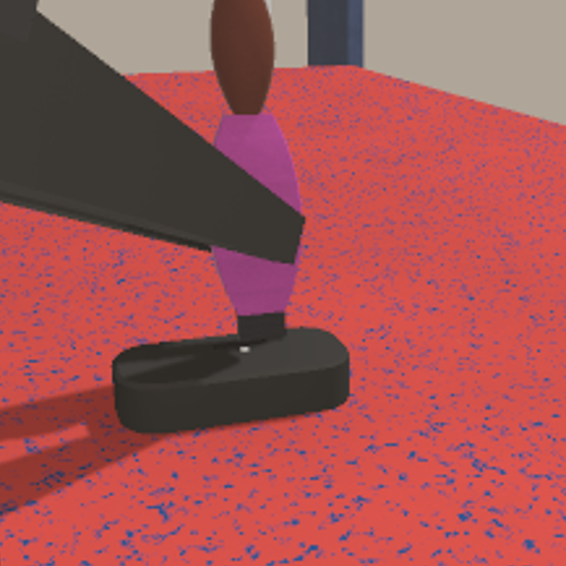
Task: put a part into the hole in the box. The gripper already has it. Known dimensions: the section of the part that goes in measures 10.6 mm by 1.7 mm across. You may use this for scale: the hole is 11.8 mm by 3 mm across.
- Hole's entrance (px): (239, 343)
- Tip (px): (262, 338)
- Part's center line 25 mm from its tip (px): (254, 225)
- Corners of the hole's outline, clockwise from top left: (211, 344), (264, 337), (267, 342), (214, 349)
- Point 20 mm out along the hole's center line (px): (236, 255)
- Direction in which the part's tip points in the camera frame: [0.04, 0.96, 0.28]
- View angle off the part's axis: 75.3°
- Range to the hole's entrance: 21.8 cm
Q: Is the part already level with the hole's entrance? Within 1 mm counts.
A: Yes
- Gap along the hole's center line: 0.3 mm
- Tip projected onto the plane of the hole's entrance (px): (262, 339)
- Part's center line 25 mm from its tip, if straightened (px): (259, 228)
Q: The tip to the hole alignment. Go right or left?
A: Left
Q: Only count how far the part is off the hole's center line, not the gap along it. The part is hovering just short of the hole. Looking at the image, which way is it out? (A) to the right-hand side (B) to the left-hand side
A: A
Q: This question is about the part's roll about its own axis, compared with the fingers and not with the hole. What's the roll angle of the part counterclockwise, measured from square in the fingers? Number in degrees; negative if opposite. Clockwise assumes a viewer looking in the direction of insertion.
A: -30.8
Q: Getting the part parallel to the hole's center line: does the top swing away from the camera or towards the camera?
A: Towards
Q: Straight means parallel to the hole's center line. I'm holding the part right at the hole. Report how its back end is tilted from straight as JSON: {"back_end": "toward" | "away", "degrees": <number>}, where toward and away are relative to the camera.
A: {"back_end": "away", "degrees": 7.1}
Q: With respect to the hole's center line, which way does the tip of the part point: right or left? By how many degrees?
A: 2.2° right
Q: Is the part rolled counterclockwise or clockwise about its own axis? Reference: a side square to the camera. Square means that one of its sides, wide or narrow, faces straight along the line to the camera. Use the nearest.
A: Counterclockwise
